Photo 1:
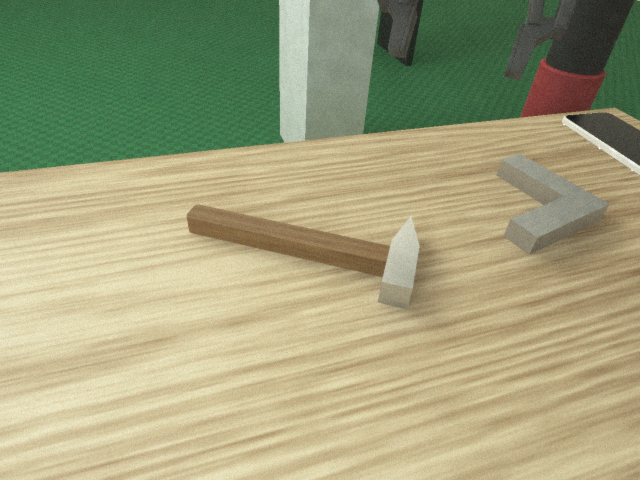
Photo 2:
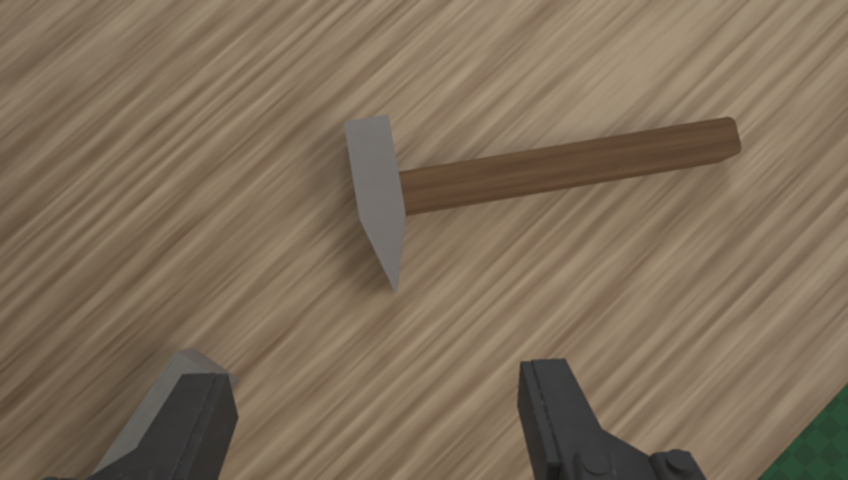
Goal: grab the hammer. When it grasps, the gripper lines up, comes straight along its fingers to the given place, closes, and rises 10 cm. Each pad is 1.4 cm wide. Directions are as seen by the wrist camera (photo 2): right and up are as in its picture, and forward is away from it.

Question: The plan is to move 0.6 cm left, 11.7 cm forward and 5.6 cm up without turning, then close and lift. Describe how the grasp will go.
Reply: It's held firmly, and lifts cleanly.

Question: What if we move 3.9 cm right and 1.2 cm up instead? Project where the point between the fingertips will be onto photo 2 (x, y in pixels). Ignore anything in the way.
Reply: (542, 337)
